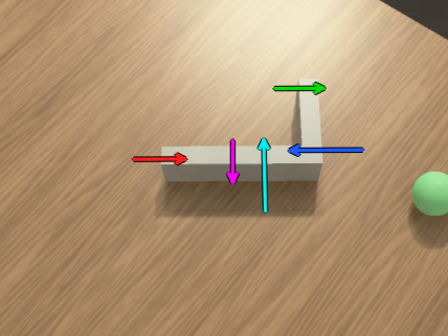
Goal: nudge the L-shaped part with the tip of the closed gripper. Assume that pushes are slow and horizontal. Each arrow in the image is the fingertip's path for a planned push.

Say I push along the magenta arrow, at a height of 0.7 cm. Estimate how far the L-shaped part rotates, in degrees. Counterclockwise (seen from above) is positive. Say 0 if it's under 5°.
22
